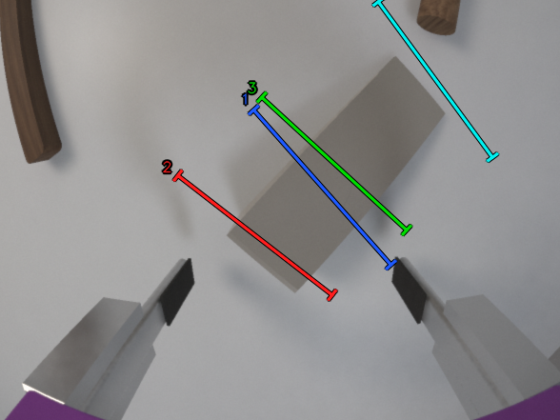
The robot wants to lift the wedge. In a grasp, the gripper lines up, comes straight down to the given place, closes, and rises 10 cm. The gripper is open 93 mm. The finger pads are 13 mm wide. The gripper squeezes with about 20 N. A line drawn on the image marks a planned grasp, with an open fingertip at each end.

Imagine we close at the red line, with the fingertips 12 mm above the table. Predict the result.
It's held firmly, and lifts cleanly.
